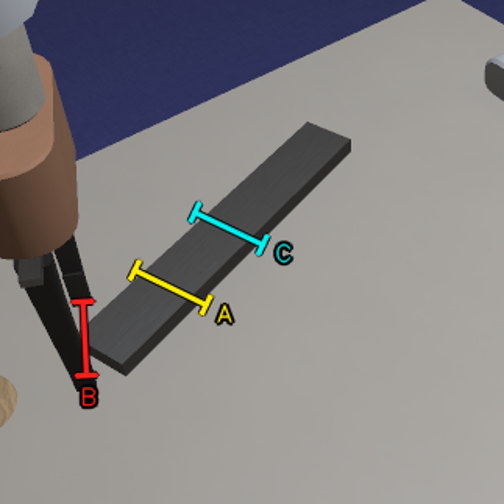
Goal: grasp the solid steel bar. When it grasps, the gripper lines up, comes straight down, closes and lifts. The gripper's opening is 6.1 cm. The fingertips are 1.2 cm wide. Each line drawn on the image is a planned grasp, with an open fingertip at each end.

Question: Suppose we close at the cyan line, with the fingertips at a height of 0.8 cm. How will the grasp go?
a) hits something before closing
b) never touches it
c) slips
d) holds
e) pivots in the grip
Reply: d
